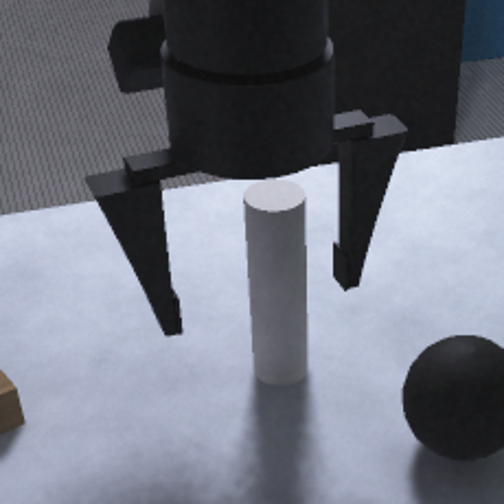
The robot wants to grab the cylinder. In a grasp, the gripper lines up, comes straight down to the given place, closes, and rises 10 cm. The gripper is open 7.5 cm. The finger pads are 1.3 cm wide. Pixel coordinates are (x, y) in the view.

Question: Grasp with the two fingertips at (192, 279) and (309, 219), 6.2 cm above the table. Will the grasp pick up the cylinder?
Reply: No
